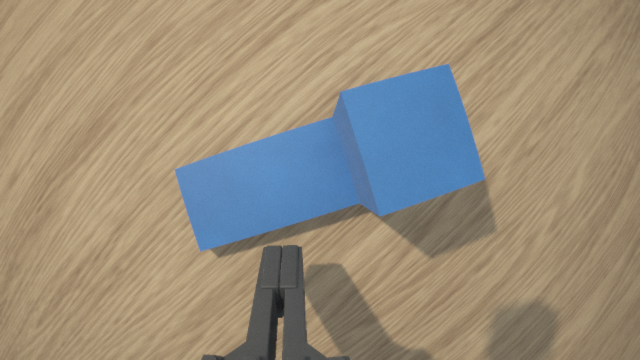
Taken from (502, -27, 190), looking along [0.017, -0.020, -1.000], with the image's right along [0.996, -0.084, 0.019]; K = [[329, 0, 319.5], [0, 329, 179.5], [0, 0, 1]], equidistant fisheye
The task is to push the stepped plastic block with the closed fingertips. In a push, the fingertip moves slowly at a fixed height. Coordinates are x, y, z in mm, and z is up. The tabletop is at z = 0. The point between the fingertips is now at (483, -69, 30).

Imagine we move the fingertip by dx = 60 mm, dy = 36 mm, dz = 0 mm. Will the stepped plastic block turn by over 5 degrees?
Yes.

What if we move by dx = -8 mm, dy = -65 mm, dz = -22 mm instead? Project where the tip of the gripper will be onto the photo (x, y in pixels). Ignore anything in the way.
(285, 352)

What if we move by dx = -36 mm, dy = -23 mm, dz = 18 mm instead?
(212, 321)

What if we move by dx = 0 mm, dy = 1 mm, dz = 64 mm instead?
(266, 310)
